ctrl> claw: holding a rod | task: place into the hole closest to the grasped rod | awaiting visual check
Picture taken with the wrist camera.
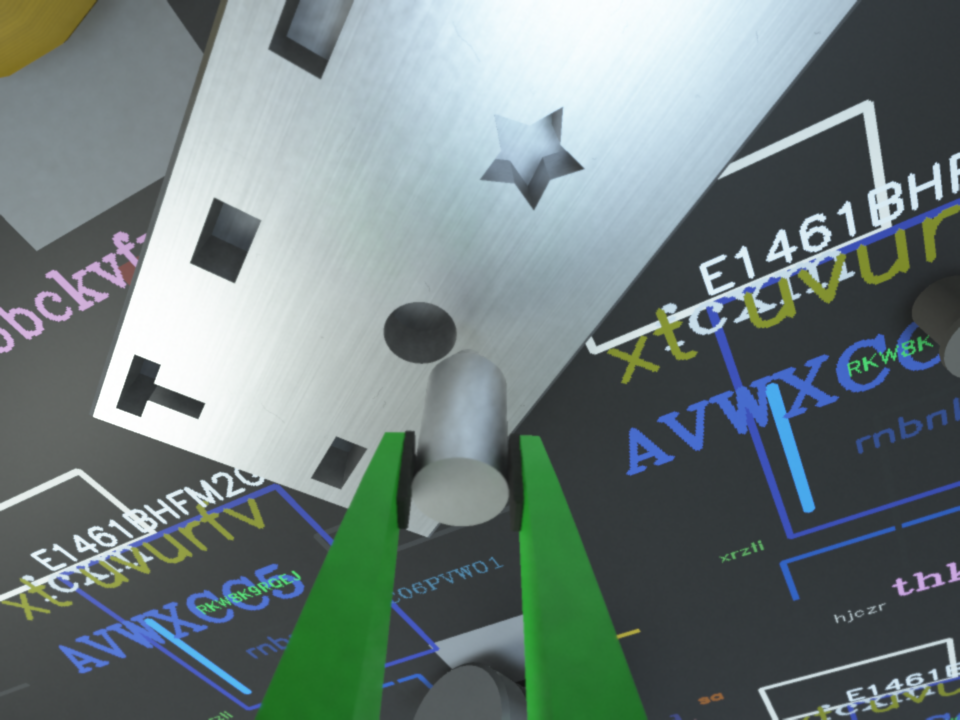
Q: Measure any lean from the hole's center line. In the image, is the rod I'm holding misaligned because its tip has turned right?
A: Yes
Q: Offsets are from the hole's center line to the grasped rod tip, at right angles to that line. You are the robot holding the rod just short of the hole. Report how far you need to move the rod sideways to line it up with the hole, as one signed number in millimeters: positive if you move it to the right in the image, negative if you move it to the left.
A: -11.1 mm
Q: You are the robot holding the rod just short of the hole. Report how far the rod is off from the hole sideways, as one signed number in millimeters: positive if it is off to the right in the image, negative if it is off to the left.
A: +11.1 mm
